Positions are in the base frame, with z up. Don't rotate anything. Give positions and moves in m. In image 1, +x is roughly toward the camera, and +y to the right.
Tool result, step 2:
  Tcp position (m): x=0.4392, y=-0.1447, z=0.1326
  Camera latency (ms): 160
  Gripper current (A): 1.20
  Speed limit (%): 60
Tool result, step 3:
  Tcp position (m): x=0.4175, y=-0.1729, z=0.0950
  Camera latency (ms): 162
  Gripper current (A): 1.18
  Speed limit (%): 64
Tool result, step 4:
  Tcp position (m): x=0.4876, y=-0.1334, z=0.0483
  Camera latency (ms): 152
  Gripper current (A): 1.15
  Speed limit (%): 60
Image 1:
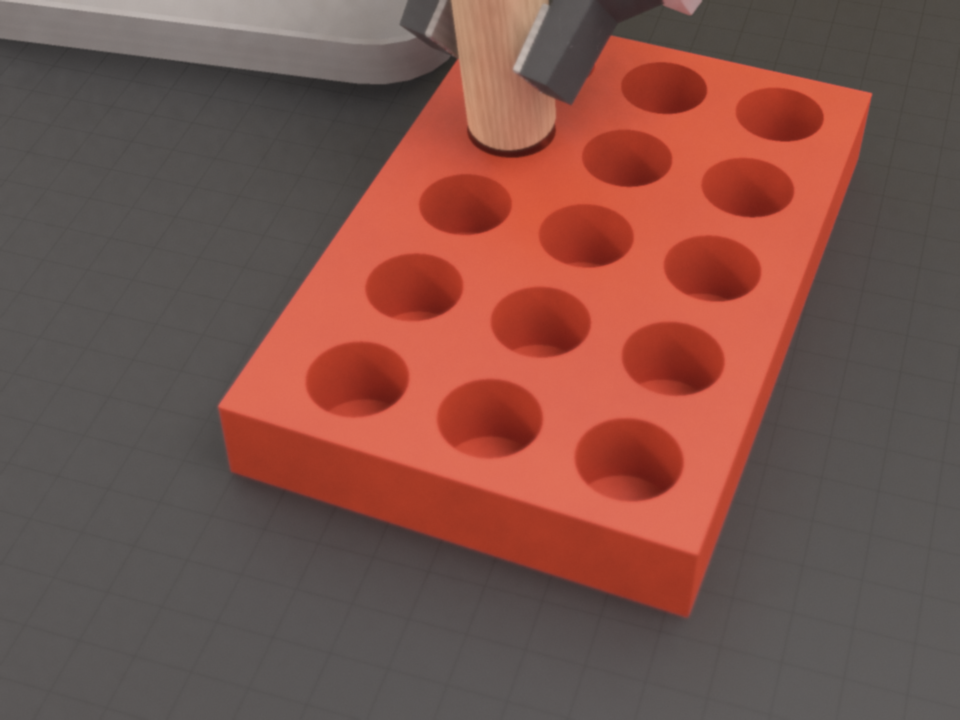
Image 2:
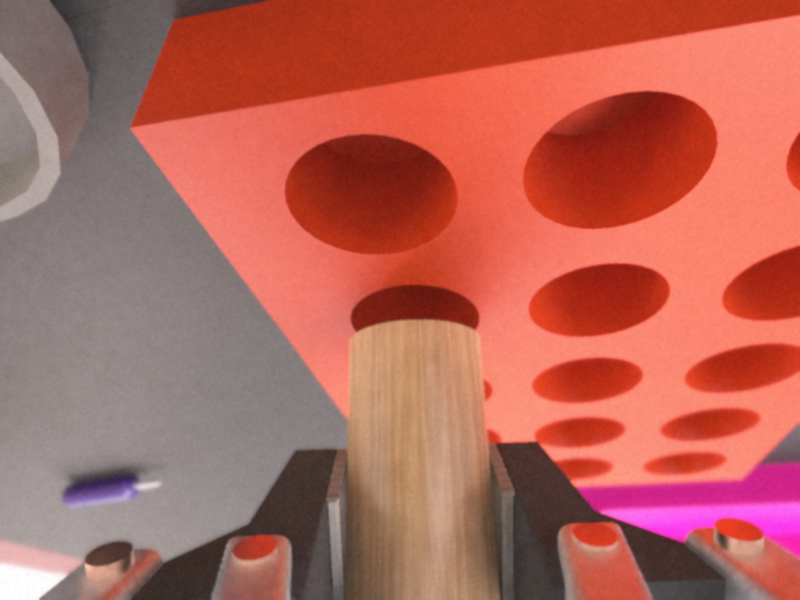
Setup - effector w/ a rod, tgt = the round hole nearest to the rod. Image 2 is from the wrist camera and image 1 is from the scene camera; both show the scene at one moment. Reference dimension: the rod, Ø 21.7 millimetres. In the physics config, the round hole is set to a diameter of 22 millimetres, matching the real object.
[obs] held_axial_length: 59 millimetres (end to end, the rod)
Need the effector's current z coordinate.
0.0483

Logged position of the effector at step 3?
x=0.4175, y=-0.1729, z=0.0950

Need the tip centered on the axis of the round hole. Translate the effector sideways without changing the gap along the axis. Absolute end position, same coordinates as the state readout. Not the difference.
x=0.4876, y=-0.1334, z=0.0483
